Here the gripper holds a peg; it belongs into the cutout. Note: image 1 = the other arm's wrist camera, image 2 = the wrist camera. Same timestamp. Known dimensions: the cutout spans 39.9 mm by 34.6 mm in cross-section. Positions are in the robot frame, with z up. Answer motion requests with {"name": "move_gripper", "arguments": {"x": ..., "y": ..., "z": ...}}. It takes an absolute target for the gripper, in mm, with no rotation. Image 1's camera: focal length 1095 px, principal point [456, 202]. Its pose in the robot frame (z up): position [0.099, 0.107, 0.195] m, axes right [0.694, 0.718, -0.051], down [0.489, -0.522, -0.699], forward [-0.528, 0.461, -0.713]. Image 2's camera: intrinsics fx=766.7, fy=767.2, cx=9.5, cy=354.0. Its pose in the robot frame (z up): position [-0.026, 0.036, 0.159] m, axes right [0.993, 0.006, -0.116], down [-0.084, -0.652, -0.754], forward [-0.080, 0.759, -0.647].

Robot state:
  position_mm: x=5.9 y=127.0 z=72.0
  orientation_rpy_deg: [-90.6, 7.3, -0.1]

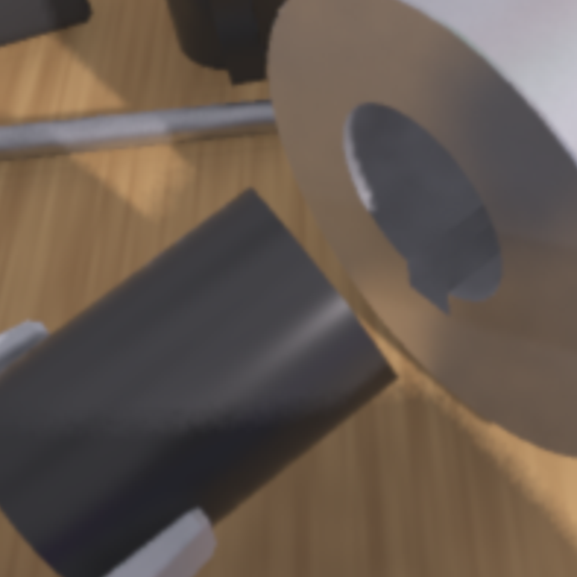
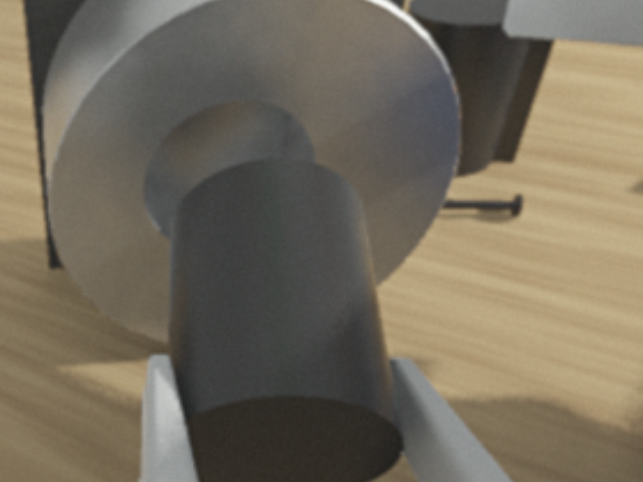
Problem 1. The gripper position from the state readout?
x=5.9 y=127.0 z=72.0

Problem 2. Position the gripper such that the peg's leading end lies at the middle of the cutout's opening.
{"name": "move_gripper", "arguments": {"x": 3.7, "y": 146.9, "z": 71.0}}
